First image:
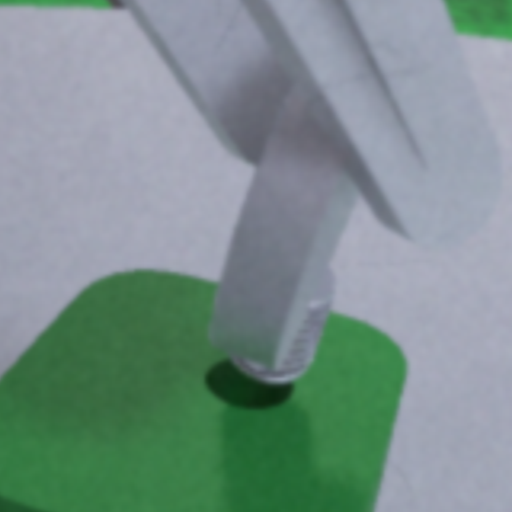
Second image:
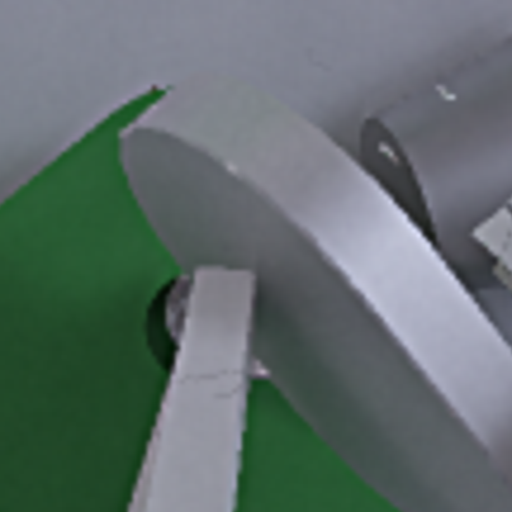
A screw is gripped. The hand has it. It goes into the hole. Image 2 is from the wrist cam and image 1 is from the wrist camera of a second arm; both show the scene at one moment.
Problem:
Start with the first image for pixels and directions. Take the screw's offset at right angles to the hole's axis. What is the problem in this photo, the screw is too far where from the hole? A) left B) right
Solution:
B
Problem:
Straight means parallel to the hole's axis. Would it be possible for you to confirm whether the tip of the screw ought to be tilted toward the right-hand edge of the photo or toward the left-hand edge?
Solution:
It ought to be tilted toward the right-hand edge.
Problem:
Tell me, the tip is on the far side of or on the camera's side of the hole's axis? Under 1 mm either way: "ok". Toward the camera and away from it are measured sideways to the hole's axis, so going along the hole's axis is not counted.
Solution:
ok
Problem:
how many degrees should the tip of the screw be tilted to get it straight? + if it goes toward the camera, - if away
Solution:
+12.2°
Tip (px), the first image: (268, 351)
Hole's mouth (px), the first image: (249, 382)
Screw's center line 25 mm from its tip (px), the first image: (325, 172)
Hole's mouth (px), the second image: (201, 327)
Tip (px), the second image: (217, 312)
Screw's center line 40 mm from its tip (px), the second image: (435, 342)
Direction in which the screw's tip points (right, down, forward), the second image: [-0.37, 0.21, 0.90]
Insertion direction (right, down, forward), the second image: [-0.15, 0.27, 0.95]
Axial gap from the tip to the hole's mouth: 4.3 mm
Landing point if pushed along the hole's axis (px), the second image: (210, 311)
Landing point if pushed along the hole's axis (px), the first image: (263, 383)
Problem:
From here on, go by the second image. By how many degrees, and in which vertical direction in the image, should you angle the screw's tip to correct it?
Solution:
2.2° down
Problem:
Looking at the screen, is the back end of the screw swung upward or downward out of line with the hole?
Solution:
downward
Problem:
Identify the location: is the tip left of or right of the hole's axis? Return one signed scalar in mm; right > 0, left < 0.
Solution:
0.8
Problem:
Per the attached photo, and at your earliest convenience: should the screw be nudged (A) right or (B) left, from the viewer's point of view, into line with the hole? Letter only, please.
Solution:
B
